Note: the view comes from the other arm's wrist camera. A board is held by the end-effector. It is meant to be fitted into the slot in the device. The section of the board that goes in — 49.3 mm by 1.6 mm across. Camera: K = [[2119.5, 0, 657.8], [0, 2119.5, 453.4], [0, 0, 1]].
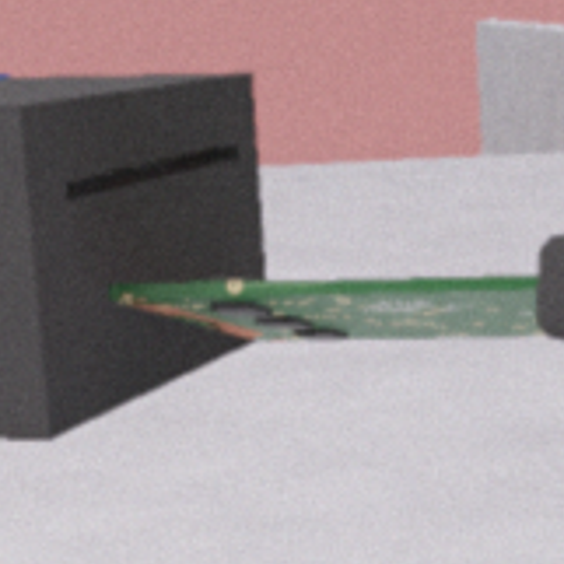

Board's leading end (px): (192, 316)
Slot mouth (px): (161, 170)
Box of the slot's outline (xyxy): [67, 144, 238, 201]
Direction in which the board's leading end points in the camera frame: [-0.99, 0.01, 0.16]
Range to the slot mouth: 26.1 cm
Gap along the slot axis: 1.9 mm
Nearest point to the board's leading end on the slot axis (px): (176, 170)
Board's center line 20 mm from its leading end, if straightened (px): (350, 316)
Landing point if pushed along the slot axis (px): (177, 316)

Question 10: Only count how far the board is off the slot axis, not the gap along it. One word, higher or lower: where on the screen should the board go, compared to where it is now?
higher

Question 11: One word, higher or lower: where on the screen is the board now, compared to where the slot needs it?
lower

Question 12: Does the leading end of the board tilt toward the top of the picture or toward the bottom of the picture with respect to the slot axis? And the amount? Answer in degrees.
Down, 1 degree

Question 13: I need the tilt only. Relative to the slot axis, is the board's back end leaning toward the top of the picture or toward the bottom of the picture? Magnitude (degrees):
Up, 1 degree

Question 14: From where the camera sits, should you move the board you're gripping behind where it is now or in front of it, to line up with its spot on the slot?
In front

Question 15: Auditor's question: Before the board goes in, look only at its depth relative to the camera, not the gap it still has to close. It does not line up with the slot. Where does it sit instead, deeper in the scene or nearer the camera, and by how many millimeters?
Deeper in the scene, 3.8 mm

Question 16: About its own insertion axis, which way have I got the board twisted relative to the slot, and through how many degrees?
Clockwise, through 15 degrees.
